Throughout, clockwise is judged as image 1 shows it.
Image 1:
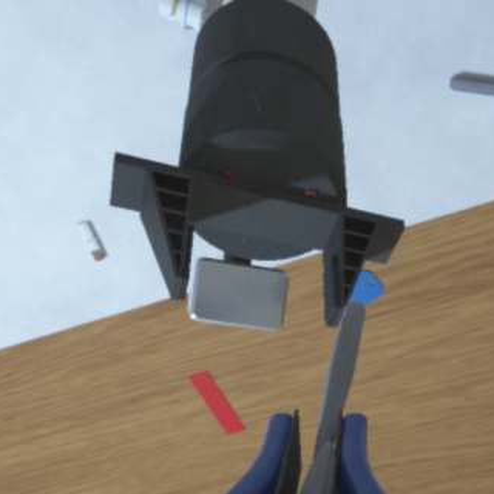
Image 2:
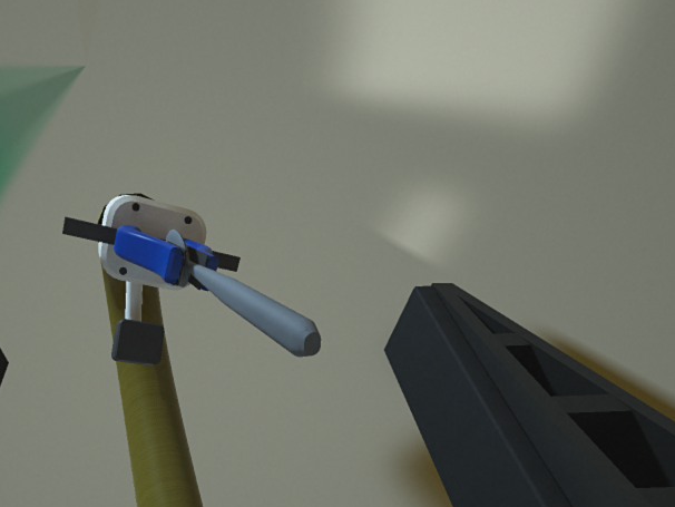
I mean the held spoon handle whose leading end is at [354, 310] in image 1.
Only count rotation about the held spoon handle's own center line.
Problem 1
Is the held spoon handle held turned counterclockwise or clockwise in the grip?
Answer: Clockwise
